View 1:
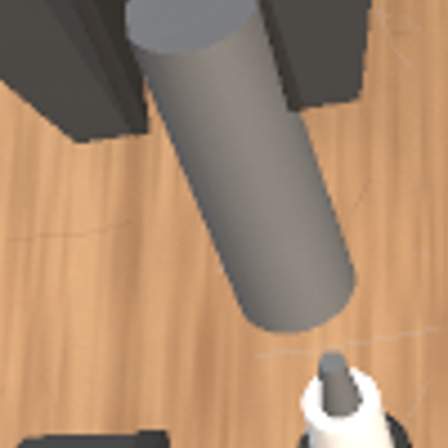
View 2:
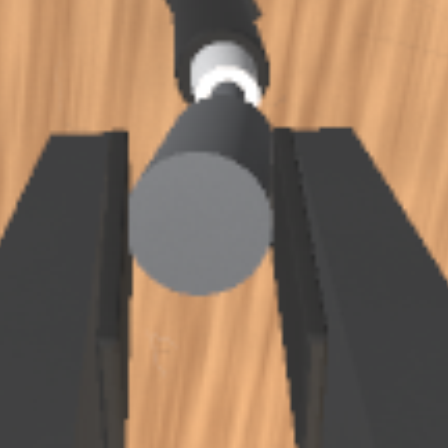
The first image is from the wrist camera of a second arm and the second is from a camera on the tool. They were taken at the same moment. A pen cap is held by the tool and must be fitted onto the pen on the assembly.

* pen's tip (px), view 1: (331, 362)
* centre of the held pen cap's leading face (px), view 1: (297, 289)
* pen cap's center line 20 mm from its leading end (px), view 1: (255, 178)
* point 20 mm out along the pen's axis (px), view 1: (312, 277)
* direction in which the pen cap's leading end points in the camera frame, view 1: [0.14, 0.60, 0.79]
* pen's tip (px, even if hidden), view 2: (230, 115)
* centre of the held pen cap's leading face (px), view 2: (222, 147)
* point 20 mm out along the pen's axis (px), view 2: (238, 156)
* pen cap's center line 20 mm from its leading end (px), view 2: (213, 174)
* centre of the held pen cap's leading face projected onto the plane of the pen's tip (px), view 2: (216, 112)
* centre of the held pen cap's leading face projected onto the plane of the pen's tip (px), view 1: (315, 361)
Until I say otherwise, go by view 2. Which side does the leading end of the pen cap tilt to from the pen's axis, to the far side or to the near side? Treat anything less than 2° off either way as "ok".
far side
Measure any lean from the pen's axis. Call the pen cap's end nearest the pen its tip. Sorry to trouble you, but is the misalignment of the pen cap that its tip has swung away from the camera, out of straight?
Yes
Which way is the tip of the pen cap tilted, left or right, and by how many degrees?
Right, 4 degrees
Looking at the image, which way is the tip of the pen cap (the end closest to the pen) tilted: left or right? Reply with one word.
right
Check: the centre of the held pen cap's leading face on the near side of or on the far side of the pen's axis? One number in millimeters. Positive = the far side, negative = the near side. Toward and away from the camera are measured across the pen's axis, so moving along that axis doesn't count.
-1
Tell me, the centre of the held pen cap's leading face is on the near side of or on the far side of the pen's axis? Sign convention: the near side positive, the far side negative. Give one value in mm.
1
